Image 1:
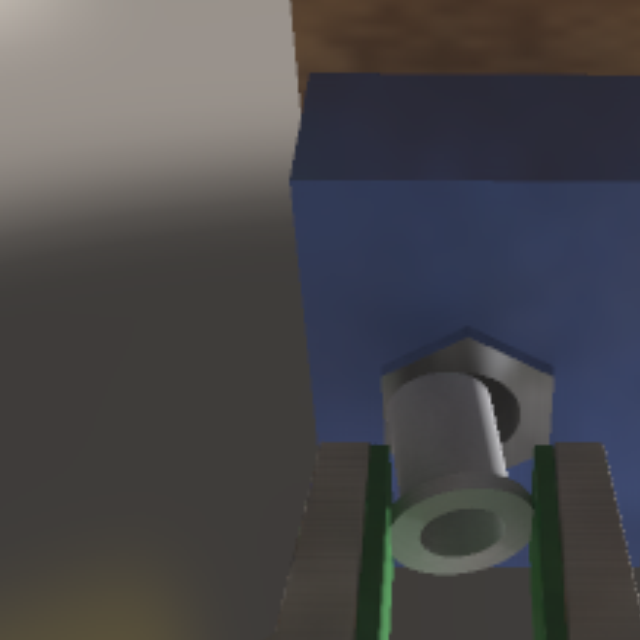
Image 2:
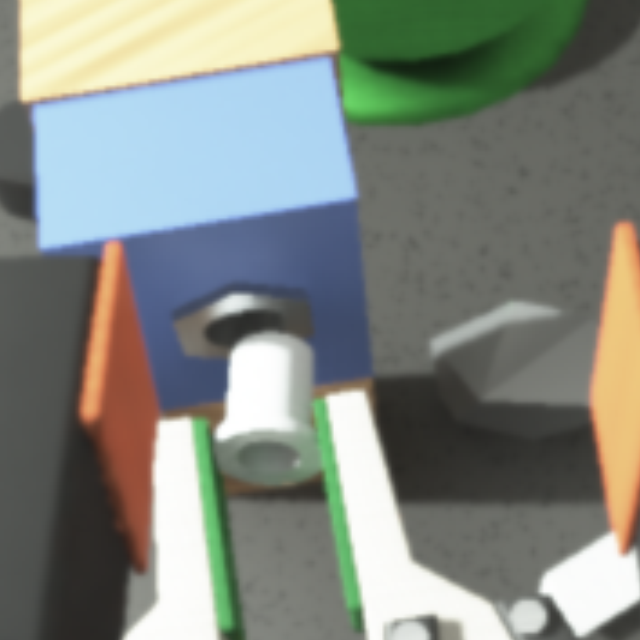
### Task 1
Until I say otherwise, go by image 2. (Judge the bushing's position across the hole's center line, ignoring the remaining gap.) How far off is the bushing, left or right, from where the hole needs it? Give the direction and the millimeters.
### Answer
3 mm right
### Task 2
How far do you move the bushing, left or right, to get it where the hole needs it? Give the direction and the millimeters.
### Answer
3 mm left
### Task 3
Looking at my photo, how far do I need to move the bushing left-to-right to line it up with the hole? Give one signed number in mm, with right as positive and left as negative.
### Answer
-3 mm
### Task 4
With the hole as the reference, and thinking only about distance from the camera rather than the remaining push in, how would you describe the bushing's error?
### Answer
Further from the camera than the target
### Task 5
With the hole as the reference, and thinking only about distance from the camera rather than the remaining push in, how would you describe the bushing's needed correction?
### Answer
Closer to the camera
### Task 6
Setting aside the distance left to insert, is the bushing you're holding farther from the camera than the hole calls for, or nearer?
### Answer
Farther
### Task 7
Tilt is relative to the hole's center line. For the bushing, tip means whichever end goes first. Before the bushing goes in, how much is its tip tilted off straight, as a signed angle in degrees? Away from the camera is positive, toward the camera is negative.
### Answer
+10°
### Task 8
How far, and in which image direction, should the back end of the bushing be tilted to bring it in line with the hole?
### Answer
10° to the right
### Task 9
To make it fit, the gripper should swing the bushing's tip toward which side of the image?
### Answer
Left
